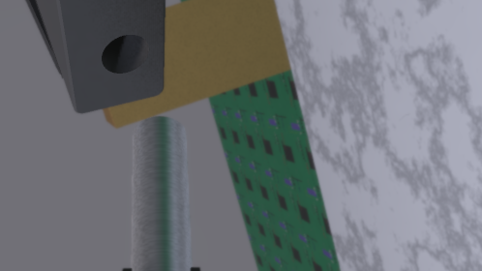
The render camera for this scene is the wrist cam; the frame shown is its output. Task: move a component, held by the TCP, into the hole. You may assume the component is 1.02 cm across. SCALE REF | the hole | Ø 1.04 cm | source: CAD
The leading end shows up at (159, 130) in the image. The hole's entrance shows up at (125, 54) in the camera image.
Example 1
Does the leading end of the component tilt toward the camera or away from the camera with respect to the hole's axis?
away
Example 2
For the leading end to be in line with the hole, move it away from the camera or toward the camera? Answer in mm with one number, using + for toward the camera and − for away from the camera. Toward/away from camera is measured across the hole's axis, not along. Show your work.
Leading end at (159, 130), hole at (125, 54)
Gap along the axis ≈ 23.6 mm
Pushed straight in, it lands at (123, 46)
Its miss has a component of 8.3 px toward the camera
Scale that way ≈ 3.52 px/mm
Offset = 8.3 / 3.52 = 2.4 mm
Answer: -2.4
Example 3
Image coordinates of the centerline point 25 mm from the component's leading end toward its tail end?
(161, 241)
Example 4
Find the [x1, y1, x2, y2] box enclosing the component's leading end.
[138, 116, 180, 144]
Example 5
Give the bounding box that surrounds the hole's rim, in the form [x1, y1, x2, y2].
[101, 34, 148, 73]
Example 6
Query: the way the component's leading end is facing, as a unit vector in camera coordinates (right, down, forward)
[-0.02, -0.86, 0.52]
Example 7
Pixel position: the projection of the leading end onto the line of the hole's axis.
(160, 138)
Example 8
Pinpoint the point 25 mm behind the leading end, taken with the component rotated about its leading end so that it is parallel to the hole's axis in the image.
(204, 238)
